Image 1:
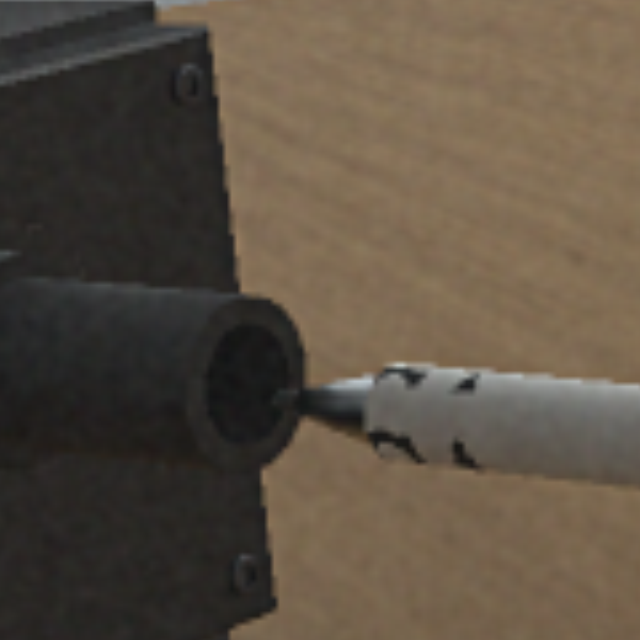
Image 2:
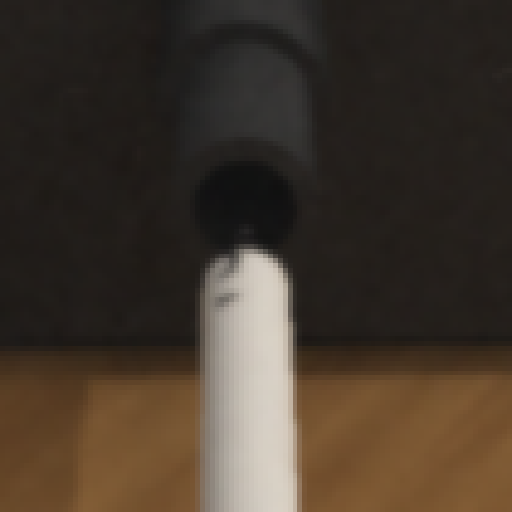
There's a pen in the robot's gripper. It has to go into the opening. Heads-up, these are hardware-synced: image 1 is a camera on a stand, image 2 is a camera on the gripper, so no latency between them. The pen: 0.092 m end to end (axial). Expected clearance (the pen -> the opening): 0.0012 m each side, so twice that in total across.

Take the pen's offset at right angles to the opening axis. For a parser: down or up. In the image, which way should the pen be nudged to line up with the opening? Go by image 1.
up
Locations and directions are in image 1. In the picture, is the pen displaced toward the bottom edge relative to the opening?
Yes
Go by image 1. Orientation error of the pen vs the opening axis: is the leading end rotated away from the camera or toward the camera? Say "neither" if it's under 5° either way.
neither
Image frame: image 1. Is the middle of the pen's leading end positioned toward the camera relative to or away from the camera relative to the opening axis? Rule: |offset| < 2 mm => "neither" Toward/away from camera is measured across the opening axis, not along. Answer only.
neither
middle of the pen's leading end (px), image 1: [273, 399]
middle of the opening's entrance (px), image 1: [247, 384]
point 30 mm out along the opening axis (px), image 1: [542, 414]
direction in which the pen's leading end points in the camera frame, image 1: [-0.72, 0.04, 0.69]
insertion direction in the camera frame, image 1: [-0.72, 0.04, 0.69]
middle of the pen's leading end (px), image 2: [244, 230]
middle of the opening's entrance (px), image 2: [244, 209]
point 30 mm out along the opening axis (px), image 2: [246, 352]
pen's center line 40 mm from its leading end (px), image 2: [247, 435]
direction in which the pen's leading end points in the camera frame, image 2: [-0.04, -0.57, 0.82]
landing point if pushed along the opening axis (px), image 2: [244, 219]
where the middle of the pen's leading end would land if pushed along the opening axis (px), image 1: [248, 397]
